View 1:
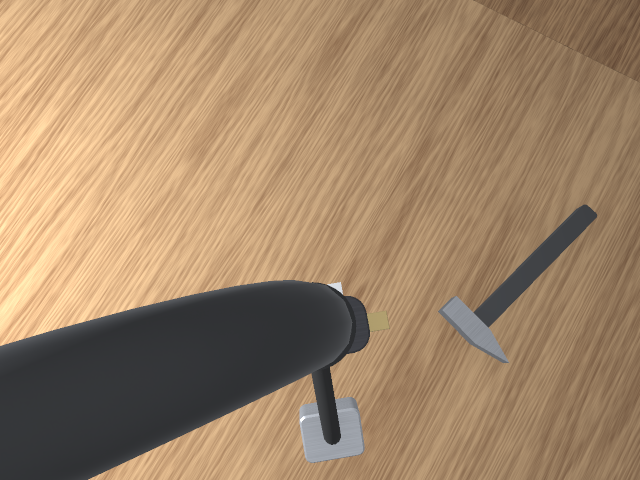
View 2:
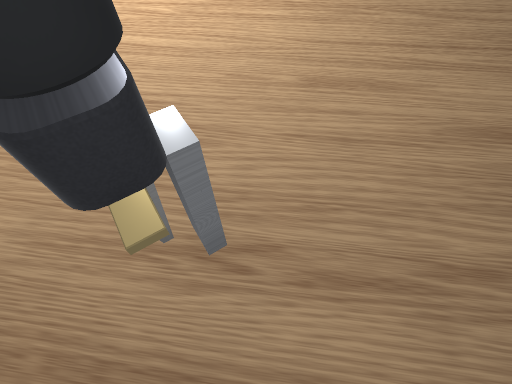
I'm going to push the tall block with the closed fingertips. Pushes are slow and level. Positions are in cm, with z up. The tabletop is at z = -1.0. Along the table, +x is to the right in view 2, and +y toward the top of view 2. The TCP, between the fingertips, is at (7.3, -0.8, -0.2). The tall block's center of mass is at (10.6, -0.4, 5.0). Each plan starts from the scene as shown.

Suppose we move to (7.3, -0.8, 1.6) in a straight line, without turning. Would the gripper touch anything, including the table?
No.

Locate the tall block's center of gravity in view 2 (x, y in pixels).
(195, 196)

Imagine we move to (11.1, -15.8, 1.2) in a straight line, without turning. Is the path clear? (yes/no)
yes

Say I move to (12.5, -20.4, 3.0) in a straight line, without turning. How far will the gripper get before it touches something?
All the way
